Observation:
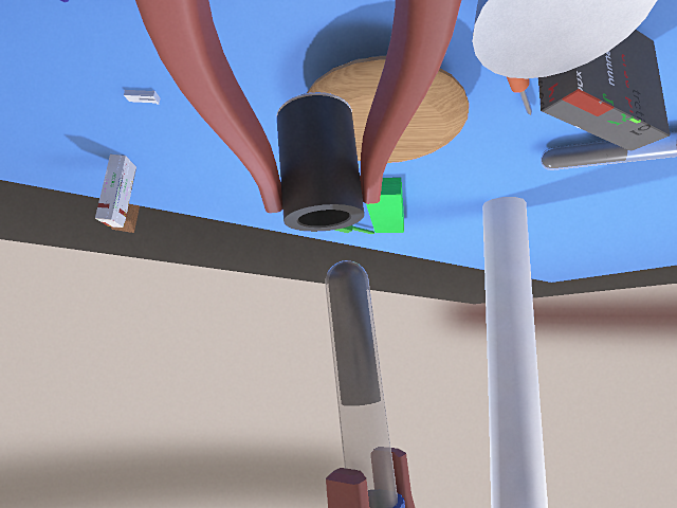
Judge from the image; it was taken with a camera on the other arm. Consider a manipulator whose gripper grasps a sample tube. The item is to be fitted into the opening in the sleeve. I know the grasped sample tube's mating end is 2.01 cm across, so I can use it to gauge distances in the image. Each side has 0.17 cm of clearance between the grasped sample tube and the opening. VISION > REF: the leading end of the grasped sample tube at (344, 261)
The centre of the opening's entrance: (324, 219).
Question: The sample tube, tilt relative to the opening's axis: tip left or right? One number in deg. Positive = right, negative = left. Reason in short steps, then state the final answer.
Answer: Tip at (344, 261)
50 mm back along its center line: (357, 373)
If it were straight, that would be at (356, 374)
The difference has a component of 1.6 px right
At about 2.31 px/mm, that's 1.6 / 2.31 = 0.7 mm
Its rear end leans asin(0.7 / 50) = 1° that way, so its tip points left
=> -1

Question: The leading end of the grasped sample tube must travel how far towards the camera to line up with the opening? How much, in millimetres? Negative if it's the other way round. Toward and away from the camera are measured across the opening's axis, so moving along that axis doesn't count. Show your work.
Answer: Tip at (344, 261), opening at (324, 219)
Gap along the axis ≈ 18.4 mm
Pushed straight in, it lands at (340, 223)
Its miss has a component of 6.0 px away from the camera
Scale that way ≈ 0.68 px/mm
Offset = 6.0 / 0.68 = 8.8 mm
=> 8.8

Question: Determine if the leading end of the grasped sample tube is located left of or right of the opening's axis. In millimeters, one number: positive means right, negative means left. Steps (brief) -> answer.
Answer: Tip at (344, 261), opening at (324, 219)
Gap along the axis ≈ 18.4 mm
Pushed straight in, it lands at (340, 223)
Its miss has a component of 15.6 px right
Scale that way ≈ 2.16 px/mm
Offset = 15.6 / 2.16 = 7.2 mm
=> 7.2

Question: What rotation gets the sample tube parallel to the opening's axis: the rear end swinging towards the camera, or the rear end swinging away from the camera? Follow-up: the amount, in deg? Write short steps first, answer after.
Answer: If it were straight, the sample tube would be seen about 78° from end-on
It's seen about 78° from end-on
Its rear end leans 78 - 78 = 0°
=> 0 degrees

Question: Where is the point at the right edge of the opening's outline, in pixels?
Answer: (349, 216)

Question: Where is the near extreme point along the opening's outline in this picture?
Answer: (322, 210)

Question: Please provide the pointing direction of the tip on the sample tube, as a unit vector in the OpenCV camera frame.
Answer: [-0.11, -0.97, 0.22]

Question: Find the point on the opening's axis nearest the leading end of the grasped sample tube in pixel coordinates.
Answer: (328, 259)
